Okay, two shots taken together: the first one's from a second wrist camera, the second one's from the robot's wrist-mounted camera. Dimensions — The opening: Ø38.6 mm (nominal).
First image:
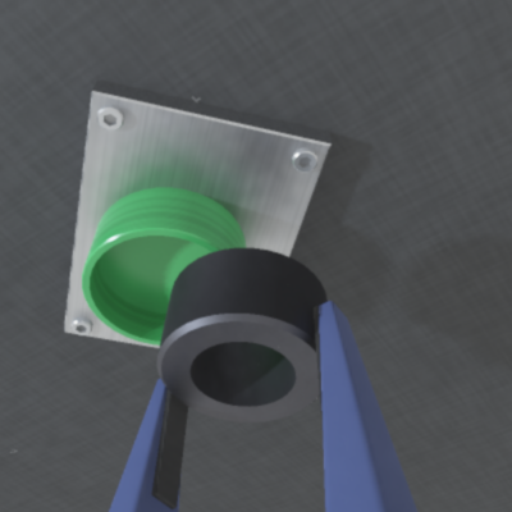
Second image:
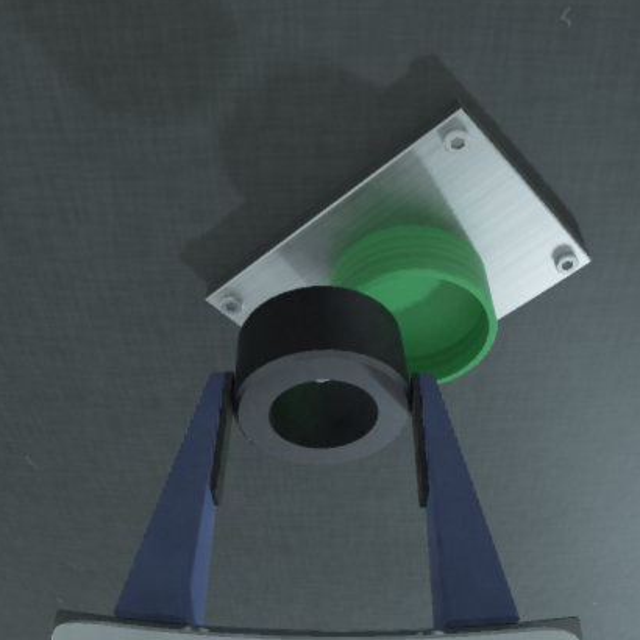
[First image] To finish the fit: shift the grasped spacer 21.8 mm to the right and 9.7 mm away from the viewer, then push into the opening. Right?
Not yet. That move goes the wrong way. Tilt the grasped spacer's rear end 2 degrees to the right and 3 degrees toward the viewer, pivoting on its leading end. Move the grasped spacer 21.8 mm to the left and 9.7 mm away from the viewer. Then push it straight in.
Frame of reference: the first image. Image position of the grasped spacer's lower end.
(249, 304)
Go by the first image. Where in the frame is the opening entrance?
(163, 292)
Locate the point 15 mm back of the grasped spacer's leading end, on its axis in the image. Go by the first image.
(244, 355)
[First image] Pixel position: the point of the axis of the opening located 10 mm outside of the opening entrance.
(158, 320)
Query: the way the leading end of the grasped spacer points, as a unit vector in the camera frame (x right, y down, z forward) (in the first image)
[0.04, -0.61, 0.79]
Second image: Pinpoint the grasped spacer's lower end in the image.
(319, 348)
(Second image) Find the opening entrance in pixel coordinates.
(413, 334)
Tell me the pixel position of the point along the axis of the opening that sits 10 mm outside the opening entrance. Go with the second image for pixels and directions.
(416, 364)
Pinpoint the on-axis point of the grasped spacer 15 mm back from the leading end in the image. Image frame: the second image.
(322, 397)
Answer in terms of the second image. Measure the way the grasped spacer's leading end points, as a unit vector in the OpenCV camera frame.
[-0.06, -0.56, 0.83]
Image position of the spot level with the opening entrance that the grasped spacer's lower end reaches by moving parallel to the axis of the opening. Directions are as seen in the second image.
(321, 314)
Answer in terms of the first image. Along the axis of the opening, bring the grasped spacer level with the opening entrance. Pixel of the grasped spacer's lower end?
(250, 273)
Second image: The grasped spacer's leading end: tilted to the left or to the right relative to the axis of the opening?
left
